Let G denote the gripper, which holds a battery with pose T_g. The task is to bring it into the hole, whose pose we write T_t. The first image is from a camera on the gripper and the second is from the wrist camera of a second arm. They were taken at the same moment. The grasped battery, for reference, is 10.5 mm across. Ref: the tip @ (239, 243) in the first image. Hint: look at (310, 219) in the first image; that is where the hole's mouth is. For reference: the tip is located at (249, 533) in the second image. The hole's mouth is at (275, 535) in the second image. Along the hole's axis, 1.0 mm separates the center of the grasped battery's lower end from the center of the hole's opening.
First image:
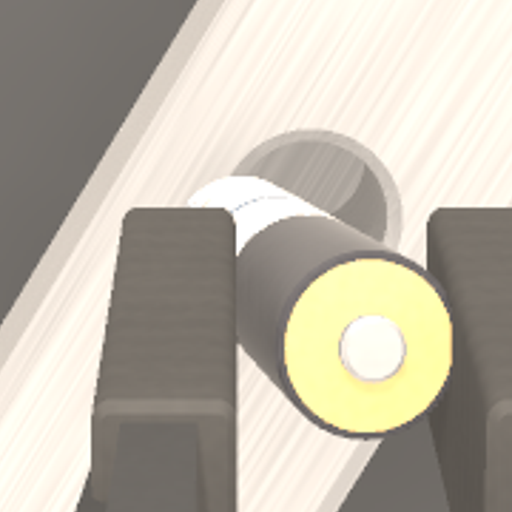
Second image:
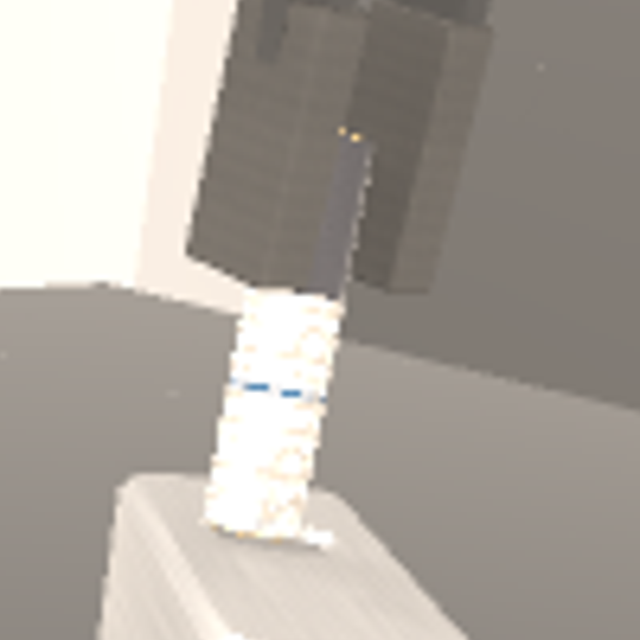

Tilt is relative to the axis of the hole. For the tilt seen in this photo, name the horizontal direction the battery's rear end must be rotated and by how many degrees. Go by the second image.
Left, 2°

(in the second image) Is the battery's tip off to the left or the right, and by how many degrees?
The left, 2°

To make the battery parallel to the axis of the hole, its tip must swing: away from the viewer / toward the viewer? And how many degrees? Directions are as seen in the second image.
away, 11 degrees

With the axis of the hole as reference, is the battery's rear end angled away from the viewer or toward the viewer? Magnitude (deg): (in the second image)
away, 11 degrees
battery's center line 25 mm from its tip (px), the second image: (293, 307)
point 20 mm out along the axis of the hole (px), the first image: (323, 285)
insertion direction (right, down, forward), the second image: [-0.14, 0.96, 0.24]

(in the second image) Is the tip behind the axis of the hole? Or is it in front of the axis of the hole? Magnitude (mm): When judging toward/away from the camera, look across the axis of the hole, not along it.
in front, 5 mm

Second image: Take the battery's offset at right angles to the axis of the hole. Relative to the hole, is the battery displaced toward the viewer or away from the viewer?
Toward the viewer
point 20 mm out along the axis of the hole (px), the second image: (302, 359)
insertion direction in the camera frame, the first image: [0.00, -0.10, 1.00]
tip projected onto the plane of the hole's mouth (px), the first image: (239, 240)
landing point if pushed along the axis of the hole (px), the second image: (248, 542)

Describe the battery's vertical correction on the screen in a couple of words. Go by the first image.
Move it up

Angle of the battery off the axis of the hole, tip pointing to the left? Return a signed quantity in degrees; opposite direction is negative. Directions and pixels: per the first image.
9

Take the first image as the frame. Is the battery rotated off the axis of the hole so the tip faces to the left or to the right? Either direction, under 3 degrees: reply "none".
left
